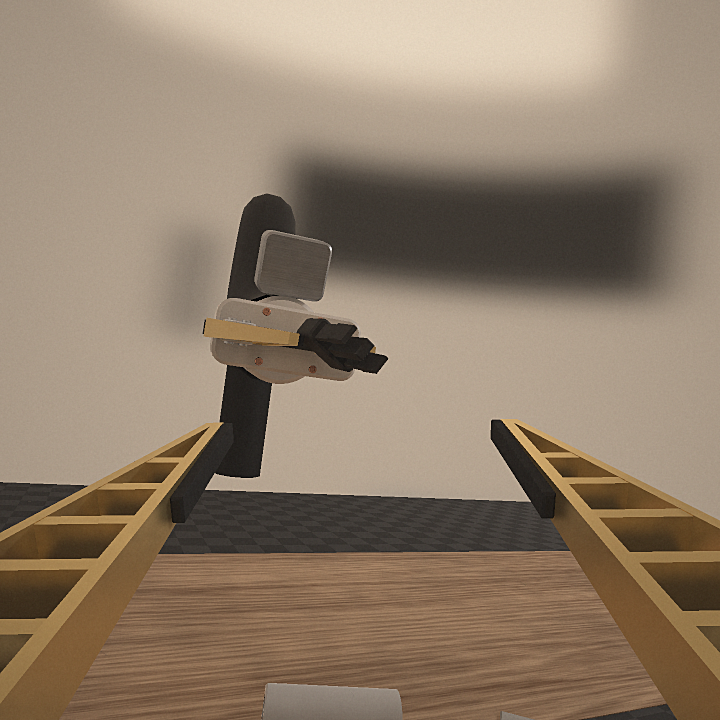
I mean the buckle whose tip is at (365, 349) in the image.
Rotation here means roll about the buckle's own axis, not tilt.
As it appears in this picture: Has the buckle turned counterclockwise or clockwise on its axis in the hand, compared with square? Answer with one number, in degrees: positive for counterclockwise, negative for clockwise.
-32

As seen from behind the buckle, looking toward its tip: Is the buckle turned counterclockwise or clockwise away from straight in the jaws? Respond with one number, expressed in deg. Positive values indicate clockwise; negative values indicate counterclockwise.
-32

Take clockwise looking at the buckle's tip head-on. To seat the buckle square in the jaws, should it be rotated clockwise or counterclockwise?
Counterclockwise
